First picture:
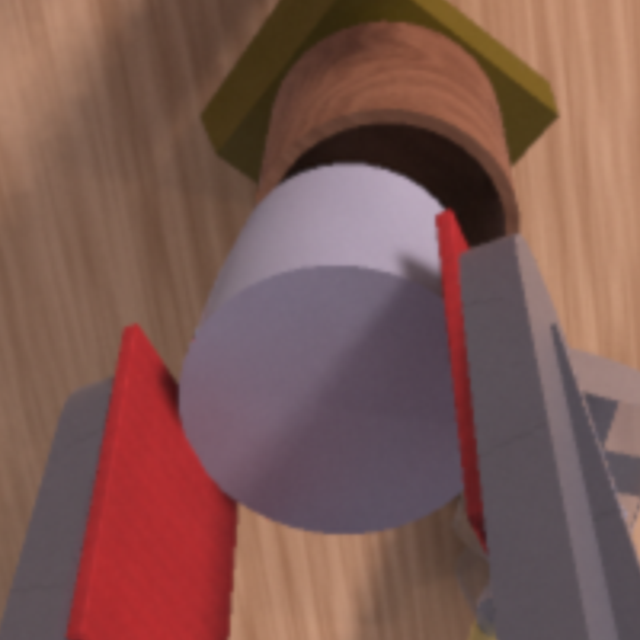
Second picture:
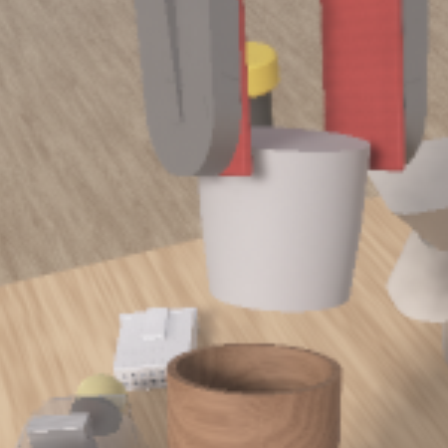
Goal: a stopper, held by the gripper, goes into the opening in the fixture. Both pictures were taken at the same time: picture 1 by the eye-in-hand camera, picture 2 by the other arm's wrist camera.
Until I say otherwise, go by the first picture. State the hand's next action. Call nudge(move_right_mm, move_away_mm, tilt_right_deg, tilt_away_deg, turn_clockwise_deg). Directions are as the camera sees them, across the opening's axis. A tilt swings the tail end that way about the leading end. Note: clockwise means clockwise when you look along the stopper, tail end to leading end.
nudge(3.9, 3.0, 1, 0, 0)
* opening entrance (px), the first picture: (385, 236)
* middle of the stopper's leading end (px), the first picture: (349, 270)
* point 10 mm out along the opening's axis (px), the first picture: (385, 277)
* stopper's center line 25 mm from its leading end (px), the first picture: (339, 400)
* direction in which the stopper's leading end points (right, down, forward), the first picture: [0.05, -0.55, 0.84]
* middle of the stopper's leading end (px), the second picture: (280, 293)
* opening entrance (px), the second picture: (255, 367)
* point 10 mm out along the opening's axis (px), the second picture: (255, 313)
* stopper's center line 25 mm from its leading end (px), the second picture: (284, 146)
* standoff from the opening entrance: 14.3 mm
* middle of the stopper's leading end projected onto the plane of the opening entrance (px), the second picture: (279, 372)
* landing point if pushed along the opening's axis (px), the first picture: (352, 212)
